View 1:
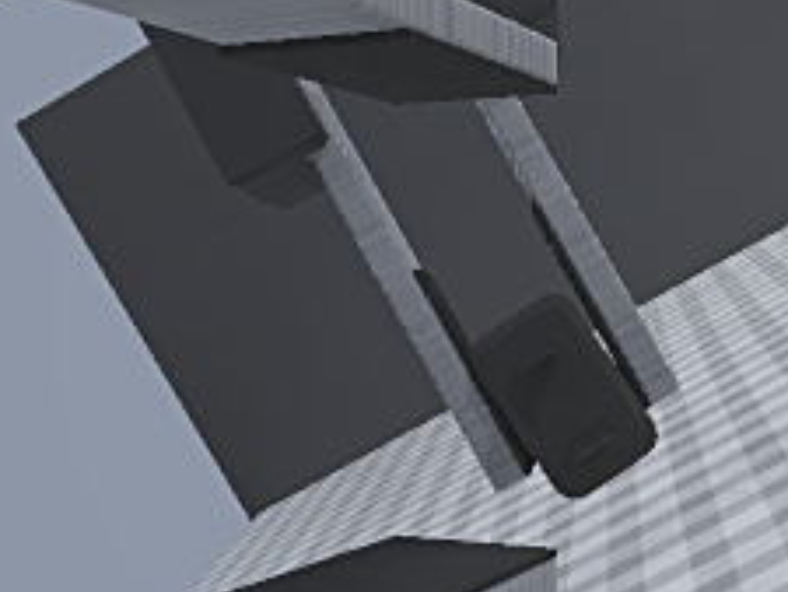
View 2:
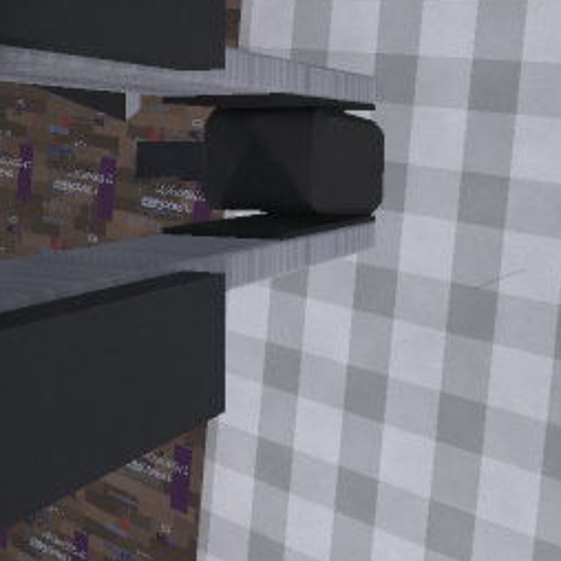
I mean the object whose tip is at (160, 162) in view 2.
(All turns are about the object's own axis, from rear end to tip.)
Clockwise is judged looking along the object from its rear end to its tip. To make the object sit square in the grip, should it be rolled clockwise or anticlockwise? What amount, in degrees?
Anticlockwise, 5 deg
